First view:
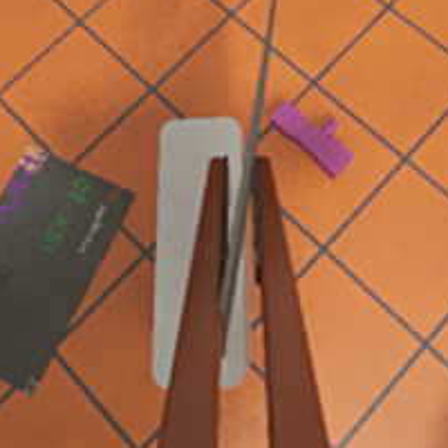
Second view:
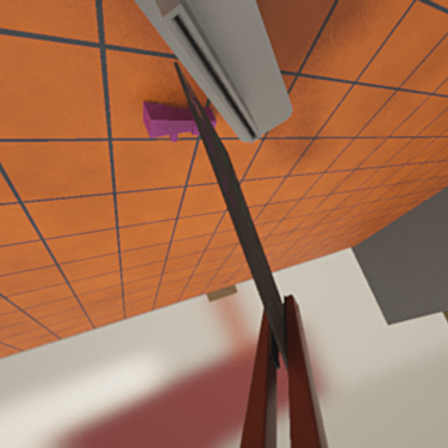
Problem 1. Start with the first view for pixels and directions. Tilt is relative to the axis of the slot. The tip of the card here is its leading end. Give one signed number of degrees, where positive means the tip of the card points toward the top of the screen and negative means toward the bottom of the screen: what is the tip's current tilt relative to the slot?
-9

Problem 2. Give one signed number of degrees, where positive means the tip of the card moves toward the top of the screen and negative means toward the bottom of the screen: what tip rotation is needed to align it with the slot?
9

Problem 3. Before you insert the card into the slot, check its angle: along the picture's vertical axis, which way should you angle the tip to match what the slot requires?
Up

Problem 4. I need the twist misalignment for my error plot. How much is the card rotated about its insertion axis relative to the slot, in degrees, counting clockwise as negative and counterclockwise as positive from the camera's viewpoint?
-10°

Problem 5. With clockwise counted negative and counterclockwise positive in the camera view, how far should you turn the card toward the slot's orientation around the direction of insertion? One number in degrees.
+10°

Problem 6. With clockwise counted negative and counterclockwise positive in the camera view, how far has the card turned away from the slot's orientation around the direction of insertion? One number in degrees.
-10°

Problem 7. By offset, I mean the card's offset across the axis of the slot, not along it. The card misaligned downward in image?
Yes

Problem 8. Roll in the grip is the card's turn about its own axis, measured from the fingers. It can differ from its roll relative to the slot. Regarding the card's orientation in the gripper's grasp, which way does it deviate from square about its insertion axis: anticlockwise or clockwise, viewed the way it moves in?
Clockwise

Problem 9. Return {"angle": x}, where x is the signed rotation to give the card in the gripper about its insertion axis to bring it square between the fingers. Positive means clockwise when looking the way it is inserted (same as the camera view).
{"angle": -10}

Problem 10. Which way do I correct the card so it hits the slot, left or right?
left

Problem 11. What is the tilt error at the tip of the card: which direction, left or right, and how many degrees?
Left, 6°
